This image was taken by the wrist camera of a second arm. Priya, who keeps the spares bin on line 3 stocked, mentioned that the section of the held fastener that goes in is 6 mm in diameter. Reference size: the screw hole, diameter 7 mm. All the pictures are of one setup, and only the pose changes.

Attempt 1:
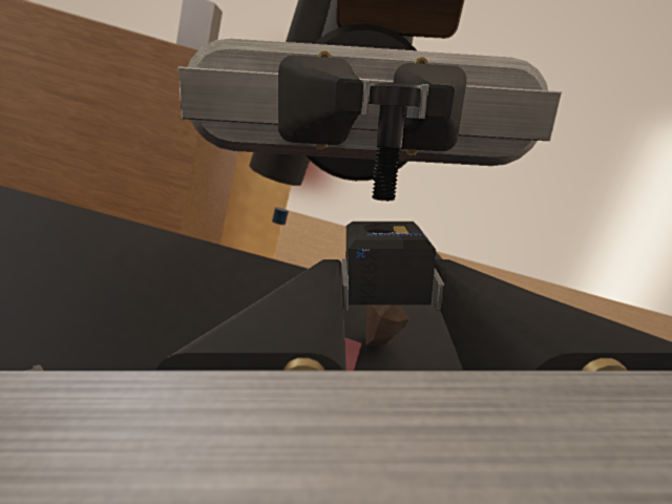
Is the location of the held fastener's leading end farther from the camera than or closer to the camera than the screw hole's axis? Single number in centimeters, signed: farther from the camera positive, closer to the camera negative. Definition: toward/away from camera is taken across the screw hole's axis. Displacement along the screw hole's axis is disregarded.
-0.7
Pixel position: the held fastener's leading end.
[383, 198]
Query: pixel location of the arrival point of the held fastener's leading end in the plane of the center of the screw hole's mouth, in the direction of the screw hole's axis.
[381, 235]
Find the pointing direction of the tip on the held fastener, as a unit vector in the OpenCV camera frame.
[-0.06, 0.94, 0.33]

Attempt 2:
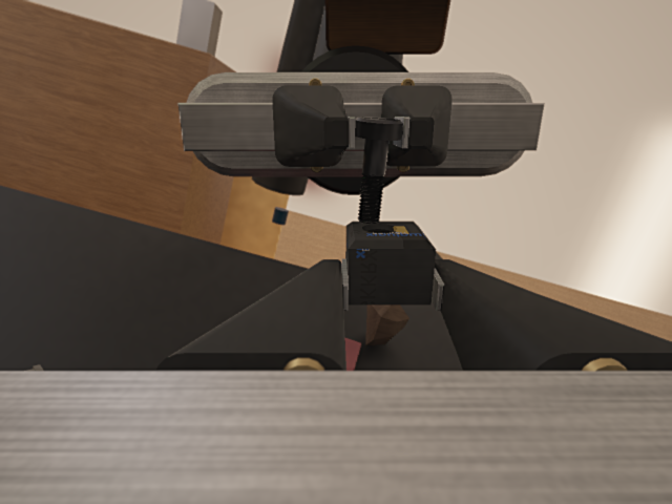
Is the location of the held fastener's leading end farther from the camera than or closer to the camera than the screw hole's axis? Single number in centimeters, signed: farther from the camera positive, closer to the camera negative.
-0.1
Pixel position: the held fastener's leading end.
[368, 220]
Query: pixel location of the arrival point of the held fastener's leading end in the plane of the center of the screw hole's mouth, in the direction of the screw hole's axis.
[368, 229]
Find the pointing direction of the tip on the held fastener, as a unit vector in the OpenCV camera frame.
[-0.07, 0.92, 0.39]

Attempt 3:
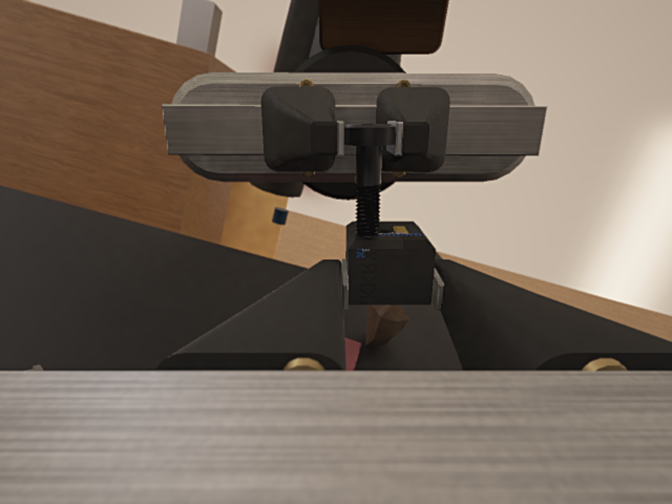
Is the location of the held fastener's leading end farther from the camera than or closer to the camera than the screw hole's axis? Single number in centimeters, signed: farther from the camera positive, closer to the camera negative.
-1.0
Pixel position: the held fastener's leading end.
[367, 234]
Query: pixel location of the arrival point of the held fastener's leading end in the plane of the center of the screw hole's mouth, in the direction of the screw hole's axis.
[367, 239]
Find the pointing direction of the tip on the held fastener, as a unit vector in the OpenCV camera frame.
[0.01, 0.94, 0.33]

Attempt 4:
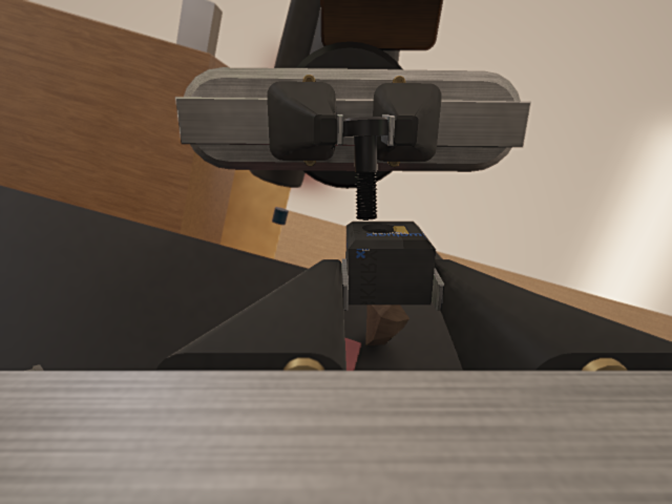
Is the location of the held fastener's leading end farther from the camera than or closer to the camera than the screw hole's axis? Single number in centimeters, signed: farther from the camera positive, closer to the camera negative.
0.1
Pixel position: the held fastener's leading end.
[366, 218]
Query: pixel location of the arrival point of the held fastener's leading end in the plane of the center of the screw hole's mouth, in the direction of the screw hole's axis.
[366, 227]
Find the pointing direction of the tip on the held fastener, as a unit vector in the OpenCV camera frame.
[0.04, 0.96, 0.27]

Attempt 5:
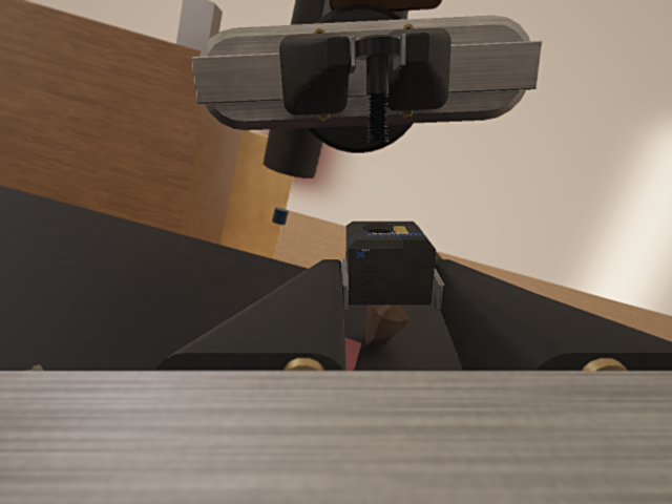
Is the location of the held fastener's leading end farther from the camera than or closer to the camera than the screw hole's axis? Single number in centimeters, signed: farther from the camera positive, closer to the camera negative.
1.1
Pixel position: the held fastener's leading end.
[377, 142]
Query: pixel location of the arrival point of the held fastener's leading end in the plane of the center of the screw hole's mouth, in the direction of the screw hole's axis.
[375, 217]
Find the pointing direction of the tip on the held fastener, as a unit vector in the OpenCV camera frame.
[0.04, 0.94, 0.33]

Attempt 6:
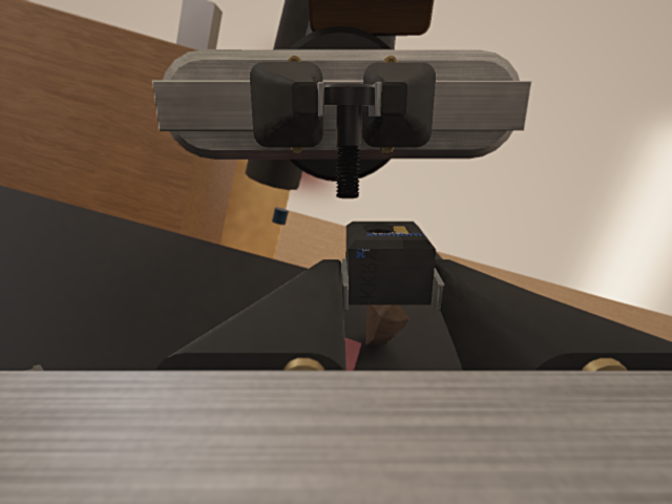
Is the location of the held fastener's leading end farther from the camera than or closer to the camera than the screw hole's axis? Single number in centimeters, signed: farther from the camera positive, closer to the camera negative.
-0.5
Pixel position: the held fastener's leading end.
[347, 196]
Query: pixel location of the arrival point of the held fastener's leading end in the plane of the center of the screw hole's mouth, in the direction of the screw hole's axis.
[347, 233]
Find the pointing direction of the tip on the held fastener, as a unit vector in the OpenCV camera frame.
[-0.01, 0.94, 0.33]

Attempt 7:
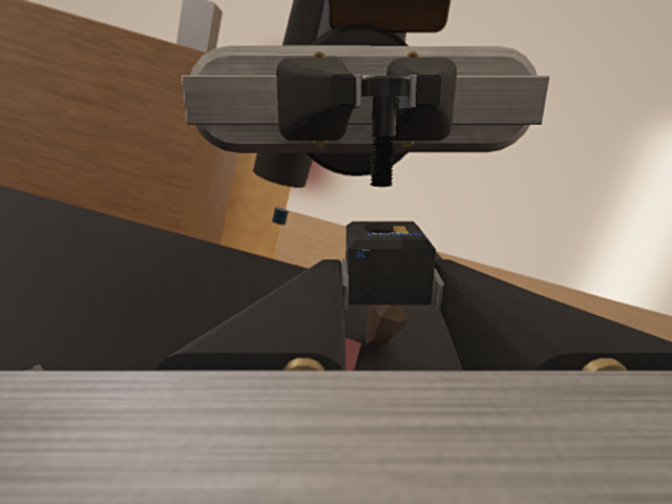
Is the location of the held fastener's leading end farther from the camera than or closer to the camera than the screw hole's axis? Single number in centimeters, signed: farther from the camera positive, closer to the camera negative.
0.0
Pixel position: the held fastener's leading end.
[381, 185]
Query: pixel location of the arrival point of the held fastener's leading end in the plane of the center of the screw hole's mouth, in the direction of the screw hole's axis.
[379, 228]
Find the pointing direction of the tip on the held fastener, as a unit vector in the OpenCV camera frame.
[0.00, 0.94, 0.33]

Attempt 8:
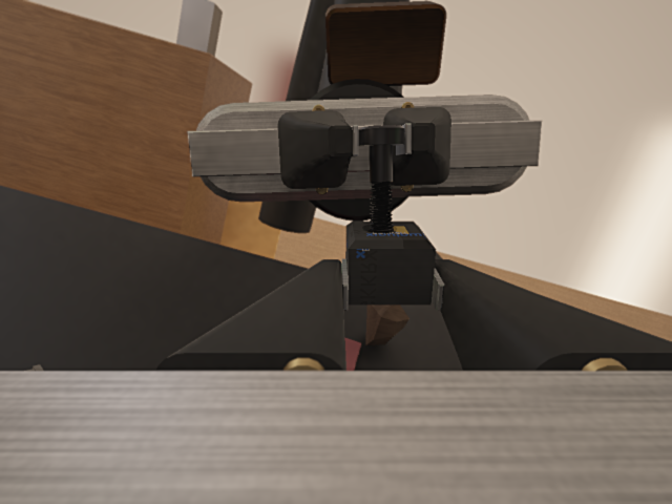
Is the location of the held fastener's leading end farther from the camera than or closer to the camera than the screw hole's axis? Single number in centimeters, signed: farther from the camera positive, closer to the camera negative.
-0.3
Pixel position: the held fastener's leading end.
[381, 229]
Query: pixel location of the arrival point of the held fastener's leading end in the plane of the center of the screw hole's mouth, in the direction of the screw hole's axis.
[381, 231]
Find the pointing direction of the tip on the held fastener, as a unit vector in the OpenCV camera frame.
[0.03, 0.98, 0.22]
